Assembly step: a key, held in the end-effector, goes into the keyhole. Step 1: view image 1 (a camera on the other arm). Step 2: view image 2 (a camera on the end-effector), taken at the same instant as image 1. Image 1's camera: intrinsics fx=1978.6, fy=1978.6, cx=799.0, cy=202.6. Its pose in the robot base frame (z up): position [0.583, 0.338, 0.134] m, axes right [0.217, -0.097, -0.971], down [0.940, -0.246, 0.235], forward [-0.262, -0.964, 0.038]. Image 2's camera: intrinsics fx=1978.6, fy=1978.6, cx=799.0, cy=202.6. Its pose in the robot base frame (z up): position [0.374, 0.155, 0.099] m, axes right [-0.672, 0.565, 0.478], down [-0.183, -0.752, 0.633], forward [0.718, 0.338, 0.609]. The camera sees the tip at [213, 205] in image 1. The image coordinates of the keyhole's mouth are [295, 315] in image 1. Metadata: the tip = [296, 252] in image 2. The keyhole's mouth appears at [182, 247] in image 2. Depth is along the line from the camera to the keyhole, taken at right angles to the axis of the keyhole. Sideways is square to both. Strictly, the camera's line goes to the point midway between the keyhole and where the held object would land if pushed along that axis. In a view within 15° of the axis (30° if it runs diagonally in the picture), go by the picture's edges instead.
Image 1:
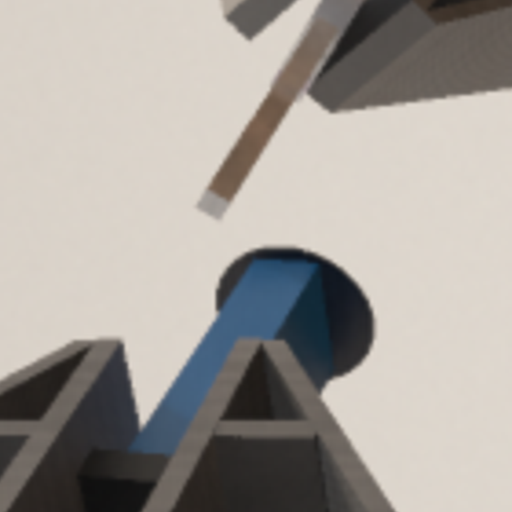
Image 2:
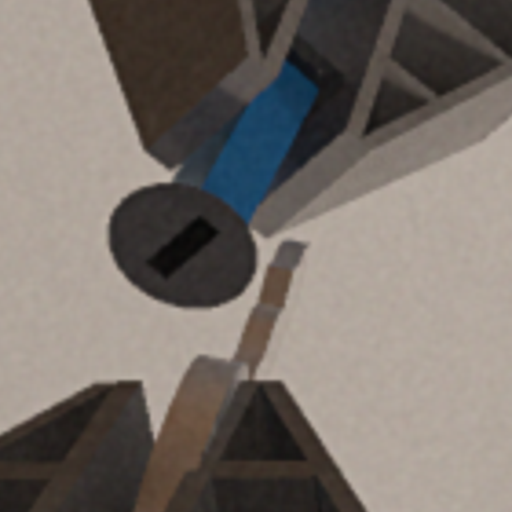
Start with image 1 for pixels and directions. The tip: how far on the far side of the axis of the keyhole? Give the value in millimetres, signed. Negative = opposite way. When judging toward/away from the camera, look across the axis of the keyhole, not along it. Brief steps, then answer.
Image 1: tip at [213, 205], keyhole at [295, 315]
Image 2: tip at [296, 252], keyhole at [182, 247]
Let g be the gap along the axis, d the offset away from image 1's camera, and s the offset to the right in image 1
s ≈ -10.5 mm
In image 1 it looks 4.6 mm out along the axis: 0.64 g - 0.76 d - 0.04 s = 4.6
In image 2 it looks -4.2 mm out along the axis: 0.62 g + 0.75 d + 0.26 s = -4.2
Solving: g = 2.1 mm, d = -3.7 mm
Answer: -3.7
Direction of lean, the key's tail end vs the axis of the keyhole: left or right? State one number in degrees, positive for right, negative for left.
-2
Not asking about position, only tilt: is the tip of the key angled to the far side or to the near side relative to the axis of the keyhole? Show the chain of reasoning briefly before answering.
Tip at [213, 205]
30 mm back along its center line: [325, 28]
If it were straight, that would be at [330, 43]
The difference has a component of 10.2 px to the near side
At about 8.84 px/mm, that's 10.2 / 8.84 = 1.2 mm
Its tail end leans asin(1.2 / 30) = 2° that way, so its tip points to the far side
Answer: far side
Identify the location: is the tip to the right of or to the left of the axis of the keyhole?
left
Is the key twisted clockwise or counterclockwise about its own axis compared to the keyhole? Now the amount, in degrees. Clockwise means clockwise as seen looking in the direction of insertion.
34° counterclockwise
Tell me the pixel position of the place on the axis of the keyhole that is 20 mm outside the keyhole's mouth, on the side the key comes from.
[368, 193]
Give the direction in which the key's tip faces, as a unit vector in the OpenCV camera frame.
[-0.11, 0.56, -0.82]
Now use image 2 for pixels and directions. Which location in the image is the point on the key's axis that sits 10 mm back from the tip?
[270, 313]
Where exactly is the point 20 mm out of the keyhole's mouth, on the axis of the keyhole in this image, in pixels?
[108, 379]
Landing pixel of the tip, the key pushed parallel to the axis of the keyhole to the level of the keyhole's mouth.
[302, 239]
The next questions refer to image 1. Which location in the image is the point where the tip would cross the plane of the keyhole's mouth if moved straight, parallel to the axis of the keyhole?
[203, 218]
